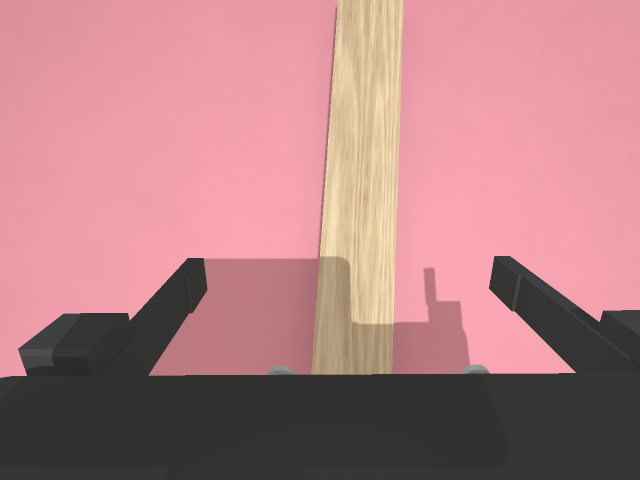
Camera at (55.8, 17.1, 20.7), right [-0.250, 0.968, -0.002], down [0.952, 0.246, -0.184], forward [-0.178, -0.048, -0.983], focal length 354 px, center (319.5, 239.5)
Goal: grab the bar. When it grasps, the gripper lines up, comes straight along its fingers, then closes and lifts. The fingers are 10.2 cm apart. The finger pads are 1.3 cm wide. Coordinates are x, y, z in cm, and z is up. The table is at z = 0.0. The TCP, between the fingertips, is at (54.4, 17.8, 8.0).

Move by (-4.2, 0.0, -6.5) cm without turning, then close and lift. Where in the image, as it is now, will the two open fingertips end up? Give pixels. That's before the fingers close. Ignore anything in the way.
(265, 212) and (448, 211)

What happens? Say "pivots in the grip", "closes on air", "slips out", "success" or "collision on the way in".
success
